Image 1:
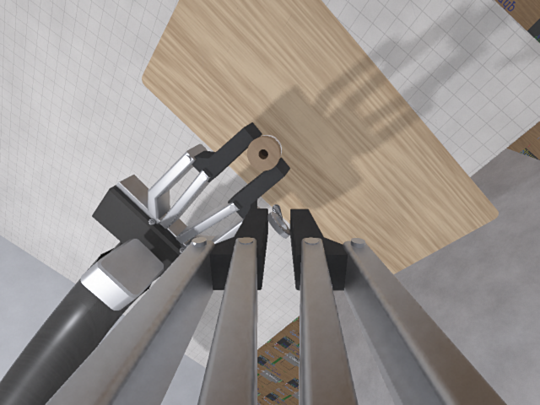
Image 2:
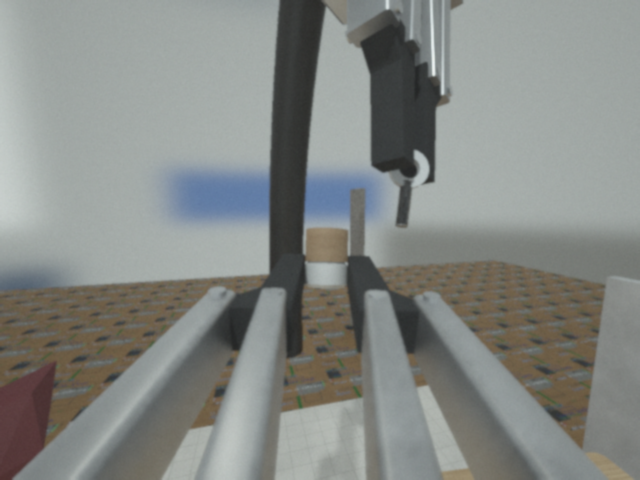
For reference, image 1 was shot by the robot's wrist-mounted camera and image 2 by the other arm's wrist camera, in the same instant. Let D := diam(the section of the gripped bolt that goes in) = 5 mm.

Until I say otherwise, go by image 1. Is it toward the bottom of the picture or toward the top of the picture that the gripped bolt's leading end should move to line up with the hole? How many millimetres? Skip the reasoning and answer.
30.7 mm up
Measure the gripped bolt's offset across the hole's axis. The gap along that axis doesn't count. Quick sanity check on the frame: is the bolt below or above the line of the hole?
Below
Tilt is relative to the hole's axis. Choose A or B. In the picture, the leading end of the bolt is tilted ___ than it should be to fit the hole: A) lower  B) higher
B
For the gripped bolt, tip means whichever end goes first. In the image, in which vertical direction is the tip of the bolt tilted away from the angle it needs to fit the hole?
Up
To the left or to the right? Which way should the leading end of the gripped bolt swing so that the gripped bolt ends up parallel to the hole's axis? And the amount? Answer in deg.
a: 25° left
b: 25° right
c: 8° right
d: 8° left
c
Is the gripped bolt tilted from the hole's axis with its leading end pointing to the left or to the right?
Left
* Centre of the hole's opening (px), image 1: [263, 154]
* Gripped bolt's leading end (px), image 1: [276, 208]
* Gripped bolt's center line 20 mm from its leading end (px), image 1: [278, 222]
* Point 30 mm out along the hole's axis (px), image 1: [254, 163]
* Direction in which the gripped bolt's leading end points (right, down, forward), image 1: [-0.09, -0.39, 0.92]
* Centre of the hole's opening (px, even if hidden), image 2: [327, 230]
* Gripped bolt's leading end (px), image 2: [401, 226]
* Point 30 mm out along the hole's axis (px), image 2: [329, 160]
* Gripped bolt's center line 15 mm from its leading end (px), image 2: [406, 188]
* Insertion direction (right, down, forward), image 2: [-0.03, 1.00, -0.04]
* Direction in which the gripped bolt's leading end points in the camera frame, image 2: [-0.15, 0.98, -0.13]
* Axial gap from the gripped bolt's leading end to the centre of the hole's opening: 0.5 mm
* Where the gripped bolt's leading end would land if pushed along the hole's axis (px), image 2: [401, 227]
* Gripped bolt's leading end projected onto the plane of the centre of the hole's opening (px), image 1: [276, 207]
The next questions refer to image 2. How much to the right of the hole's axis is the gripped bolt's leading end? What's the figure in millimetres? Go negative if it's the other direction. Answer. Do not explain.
29.4
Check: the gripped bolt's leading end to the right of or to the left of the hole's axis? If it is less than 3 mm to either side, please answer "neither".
Right
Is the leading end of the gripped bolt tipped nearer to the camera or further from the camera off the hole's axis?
Nearer
